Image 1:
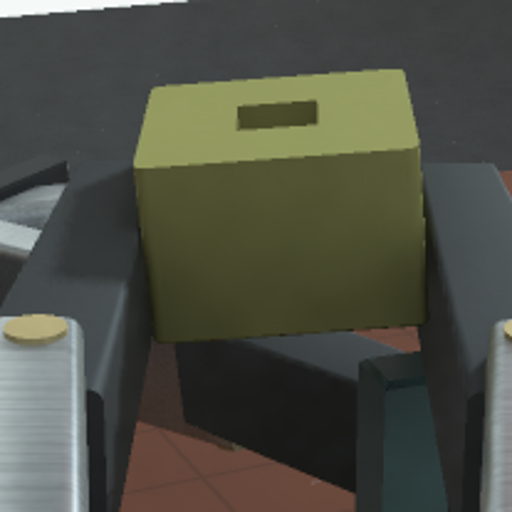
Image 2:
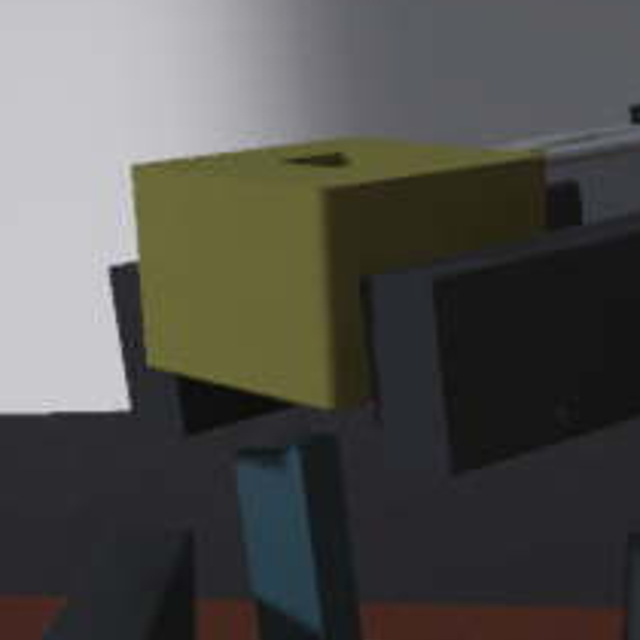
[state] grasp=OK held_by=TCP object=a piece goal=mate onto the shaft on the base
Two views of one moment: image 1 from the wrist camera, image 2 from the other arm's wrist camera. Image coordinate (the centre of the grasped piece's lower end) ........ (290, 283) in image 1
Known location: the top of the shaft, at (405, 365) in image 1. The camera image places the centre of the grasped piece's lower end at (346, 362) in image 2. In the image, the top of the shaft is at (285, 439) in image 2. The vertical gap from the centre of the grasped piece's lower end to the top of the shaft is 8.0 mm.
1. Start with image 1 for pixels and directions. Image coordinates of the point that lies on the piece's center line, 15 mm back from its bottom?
(278, 132)
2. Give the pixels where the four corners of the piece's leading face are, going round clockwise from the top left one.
(169, 244), (412, 227), (430, 326), (152, 346)
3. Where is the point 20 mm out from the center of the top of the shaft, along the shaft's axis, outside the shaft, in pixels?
(411, 166)
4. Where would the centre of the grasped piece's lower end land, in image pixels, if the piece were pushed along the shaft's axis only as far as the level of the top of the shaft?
(290, 360)
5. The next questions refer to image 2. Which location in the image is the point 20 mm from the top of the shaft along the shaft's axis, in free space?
(255, 216)
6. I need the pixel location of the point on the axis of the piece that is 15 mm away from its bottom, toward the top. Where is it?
(338, 181)
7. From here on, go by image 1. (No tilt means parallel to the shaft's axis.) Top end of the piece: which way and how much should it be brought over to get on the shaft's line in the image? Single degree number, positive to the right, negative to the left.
5°
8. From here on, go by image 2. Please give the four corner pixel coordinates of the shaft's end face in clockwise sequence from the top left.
(242, 447), (275, 432), (327, 432), (296, 447)
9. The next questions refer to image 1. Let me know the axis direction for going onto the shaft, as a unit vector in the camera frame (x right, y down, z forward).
[-0.01, 0.94, 0.35]
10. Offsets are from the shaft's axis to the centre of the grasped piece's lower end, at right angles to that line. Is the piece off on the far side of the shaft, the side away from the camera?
Yes
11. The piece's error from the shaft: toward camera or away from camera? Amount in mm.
Away from camera, 0.6 mm.
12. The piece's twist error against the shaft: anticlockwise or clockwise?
The twist error is clockwise.
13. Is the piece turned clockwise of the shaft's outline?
Yes.
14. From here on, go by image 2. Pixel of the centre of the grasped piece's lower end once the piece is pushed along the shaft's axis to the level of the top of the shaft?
(357, 454)
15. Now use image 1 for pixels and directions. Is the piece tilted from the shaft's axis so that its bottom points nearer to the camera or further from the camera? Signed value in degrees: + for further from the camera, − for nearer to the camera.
2
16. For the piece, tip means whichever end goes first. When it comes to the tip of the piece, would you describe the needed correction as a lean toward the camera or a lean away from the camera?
Toward
